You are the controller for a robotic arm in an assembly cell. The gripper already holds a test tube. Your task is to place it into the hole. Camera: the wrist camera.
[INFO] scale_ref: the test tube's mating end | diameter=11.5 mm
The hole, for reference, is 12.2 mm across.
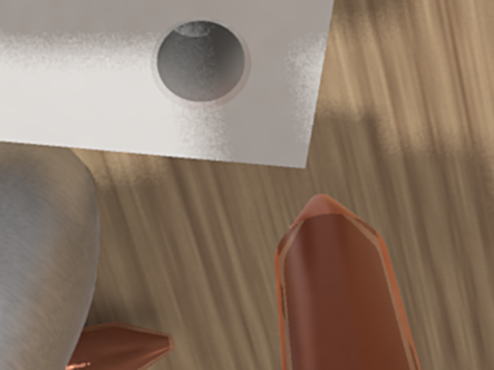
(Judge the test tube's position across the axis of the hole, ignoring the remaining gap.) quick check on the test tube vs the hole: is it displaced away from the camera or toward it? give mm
away from the camera, 9.5 mm
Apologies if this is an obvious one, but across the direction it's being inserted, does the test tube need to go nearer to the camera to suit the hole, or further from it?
nearer
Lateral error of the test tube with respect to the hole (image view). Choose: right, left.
Right
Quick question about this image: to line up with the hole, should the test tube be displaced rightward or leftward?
It should be displaced leftward.
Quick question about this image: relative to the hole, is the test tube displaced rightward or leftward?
It's displaced rightward.
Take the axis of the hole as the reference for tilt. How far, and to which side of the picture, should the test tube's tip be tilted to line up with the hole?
4° to the left
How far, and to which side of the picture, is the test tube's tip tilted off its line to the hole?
4° to the right
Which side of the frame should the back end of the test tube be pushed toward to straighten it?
Right
